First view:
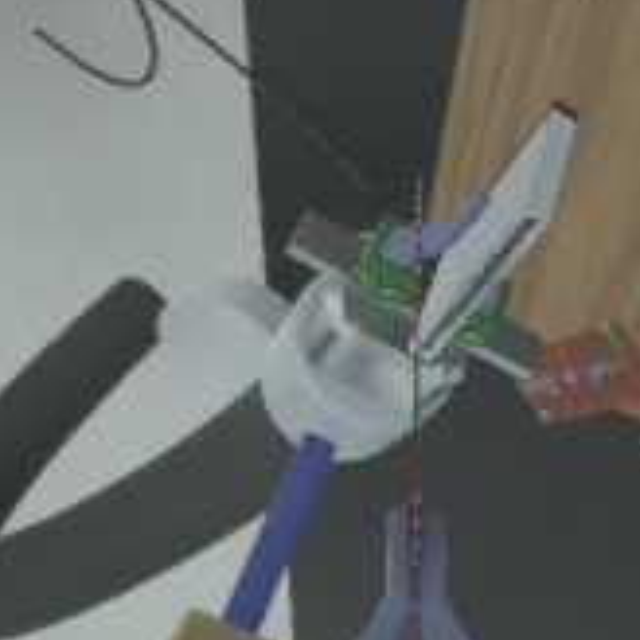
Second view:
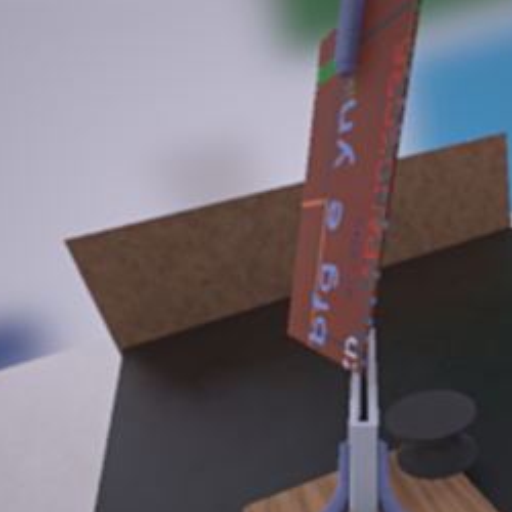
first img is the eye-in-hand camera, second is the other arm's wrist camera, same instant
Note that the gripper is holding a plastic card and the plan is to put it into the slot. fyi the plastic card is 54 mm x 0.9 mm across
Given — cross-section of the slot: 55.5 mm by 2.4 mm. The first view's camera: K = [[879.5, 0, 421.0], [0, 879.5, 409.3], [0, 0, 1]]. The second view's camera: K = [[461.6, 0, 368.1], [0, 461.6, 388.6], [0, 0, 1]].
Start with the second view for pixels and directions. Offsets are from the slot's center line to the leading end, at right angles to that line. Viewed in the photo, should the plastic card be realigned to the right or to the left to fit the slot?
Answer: Right

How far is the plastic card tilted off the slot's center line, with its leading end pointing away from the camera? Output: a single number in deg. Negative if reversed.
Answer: -15

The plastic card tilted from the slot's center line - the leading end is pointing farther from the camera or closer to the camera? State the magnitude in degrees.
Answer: closer, 15 degrees

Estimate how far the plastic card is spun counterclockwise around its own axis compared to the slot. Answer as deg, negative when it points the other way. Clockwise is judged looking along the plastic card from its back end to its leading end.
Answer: +26

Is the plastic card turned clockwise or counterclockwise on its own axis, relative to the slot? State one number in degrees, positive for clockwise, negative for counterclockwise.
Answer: -26

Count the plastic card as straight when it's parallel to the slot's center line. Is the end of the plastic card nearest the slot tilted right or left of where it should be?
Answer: left
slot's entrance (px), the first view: (472,292)
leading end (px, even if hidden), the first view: (418,284)
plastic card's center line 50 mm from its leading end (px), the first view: (416,436)
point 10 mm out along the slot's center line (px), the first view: (462,322)
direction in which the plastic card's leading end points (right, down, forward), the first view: [0.00, -0.68, 0.73]
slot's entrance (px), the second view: (363,368)
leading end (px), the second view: (319,351)
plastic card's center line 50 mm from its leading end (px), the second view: (343,163)
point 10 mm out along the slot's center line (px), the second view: (364,336)
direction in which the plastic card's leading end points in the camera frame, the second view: [-0.15, 0.96, 0.24]
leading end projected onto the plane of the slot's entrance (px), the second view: (320,368)
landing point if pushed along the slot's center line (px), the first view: (424,267)

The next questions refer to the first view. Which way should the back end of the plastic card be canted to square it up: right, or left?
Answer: It should be canted left.
